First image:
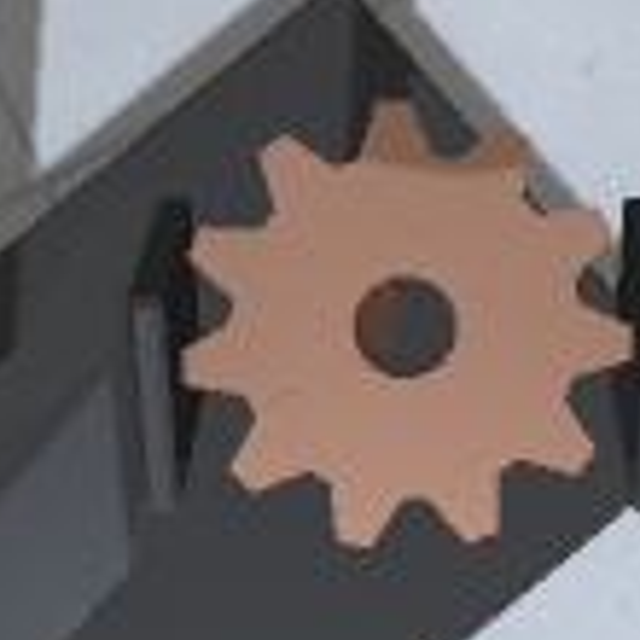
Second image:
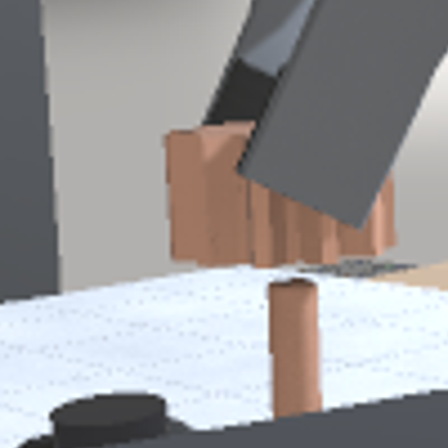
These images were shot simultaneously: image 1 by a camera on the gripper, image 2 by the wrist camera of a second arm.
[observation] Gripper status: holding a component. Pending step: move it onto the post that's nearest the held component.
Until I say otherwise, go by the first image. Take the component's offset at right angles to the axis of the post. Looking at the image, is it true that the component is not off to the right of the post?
No

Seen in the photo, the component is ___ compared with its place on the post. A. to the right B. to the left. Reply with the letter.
A
